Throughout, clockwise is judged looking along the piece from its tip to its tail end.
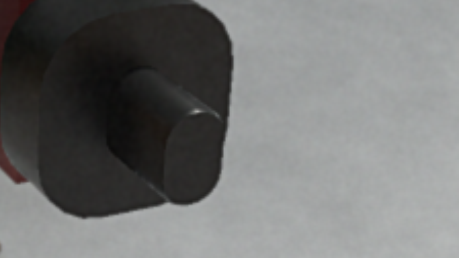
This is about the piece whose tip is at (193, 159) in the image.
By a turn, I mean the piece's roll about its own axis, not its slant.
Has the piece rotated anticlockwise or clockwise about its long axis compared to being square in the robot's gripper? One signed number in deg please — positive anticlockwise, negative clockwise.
-17
